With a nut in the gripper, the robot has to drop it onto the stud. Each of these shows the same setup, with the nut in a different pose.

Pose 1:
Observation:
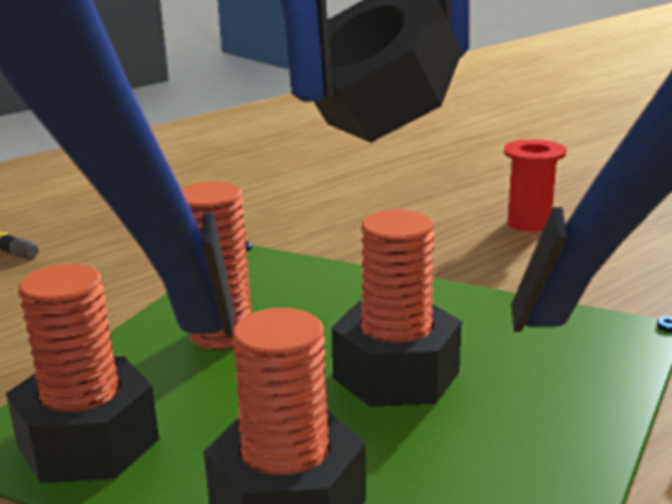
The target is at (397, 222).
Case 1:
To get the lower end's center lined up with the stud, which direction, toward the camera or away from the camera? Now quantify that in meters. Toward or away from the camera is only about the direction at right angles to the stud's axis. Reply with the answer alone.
away, 0.0027 m
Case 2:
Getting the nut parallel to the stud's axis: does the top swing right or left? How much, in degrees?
right, 25°
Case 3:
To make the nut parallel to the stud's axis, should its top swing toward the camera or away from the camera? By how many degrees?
away, 21°
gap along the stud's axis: 0.0357 m

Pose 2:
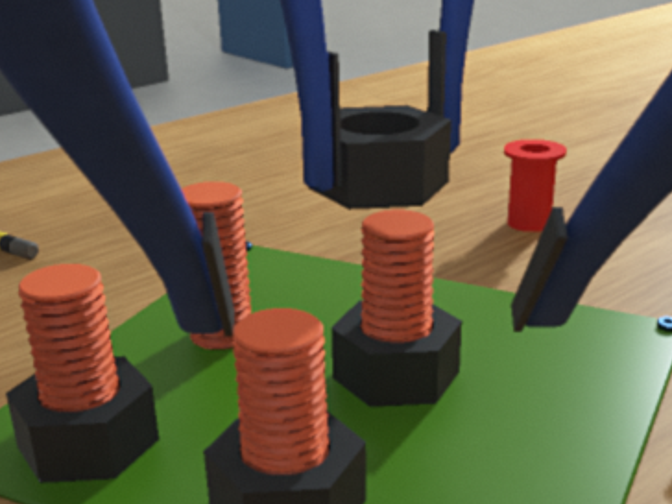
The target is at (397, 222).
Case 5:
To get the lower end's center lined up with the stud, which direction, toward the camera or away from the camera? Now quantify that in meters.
toward, 0.0011 m
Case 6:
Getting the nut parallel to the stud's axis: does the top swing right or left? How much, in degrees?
0°
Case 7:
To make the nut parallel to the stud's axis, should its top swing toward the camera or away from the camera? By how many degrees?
0°
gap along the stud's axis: 0.0095 m

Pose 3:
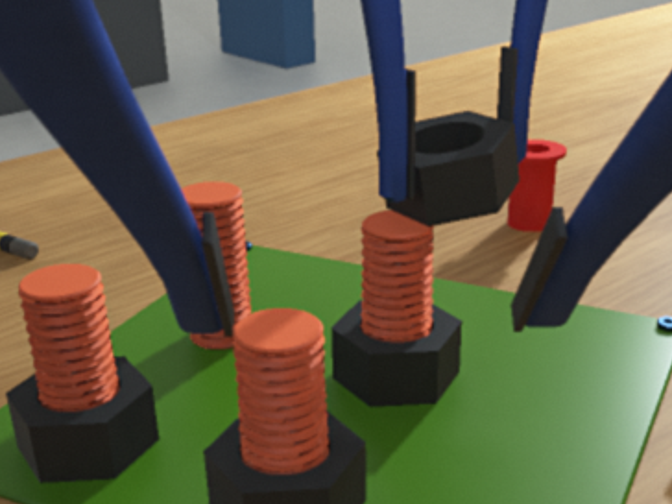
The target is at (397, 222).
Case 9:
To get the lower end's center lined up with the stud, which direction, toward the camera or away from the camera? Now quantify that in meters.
toward, 0.0119 m
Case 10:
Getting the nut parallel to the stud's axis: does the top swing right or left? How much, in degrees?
right, 9°
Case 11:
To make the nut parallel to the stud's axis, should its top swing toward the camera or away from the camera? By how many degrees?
away, 5°
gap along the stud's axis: 0.0032 m

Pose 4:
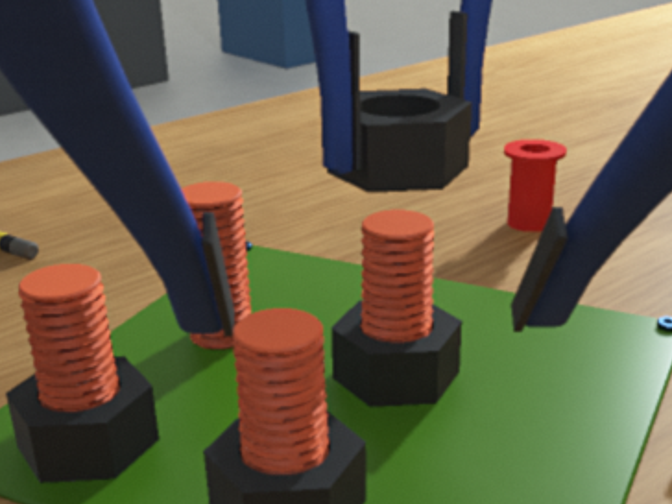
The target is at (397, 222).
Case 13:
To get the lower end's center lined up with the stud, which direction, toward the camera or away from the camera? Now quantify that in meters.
0.0000 m
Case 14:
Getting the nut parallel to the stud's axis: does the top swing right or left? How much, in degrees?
0°
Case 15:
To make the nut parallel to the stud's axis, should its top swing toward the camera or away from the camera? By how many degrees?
0°
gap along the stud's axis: 0.0143 m

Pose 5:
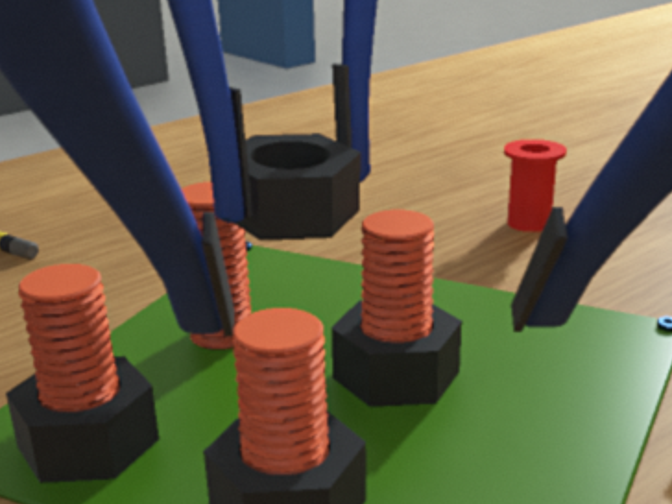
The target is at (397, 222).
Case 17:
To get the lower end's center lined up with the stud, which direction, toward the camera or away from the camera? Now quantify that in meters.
toward, 0.0041 m
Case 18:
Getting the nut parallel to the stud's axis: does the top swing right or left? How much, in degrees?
left, 2°
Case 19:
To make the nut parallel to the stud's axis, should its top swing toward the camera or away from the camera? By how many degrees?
away, 2°
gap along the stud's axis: 0.0011 m
